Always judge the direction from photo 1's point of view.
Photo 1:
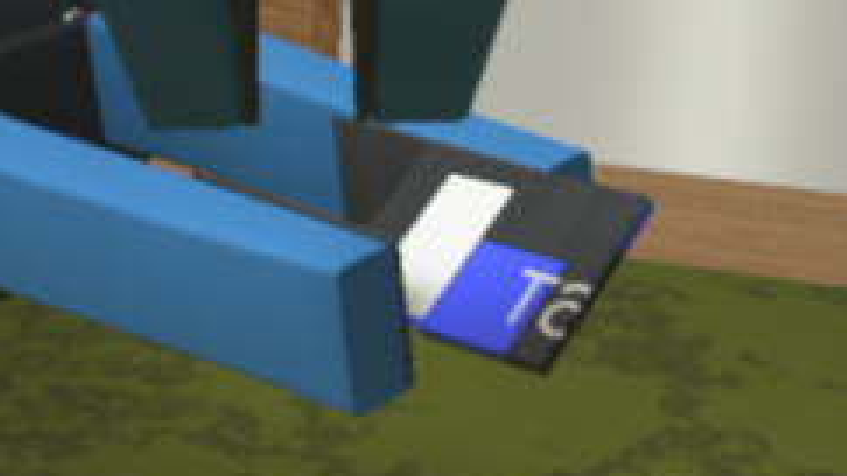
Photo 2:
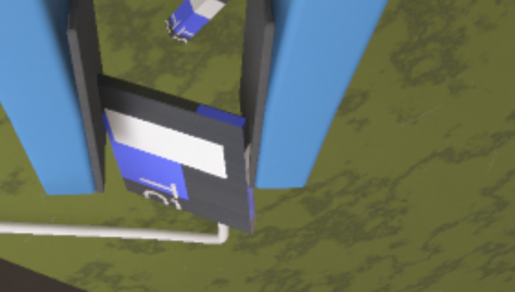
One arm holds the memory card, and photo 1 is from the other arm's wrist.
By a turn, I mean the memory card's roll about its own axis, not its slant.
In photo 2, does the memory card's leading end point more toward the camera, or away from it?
away
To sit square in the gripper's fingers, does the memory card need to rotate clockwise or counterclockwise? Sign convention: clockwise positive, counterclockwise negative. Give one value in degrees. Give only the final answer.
26.6
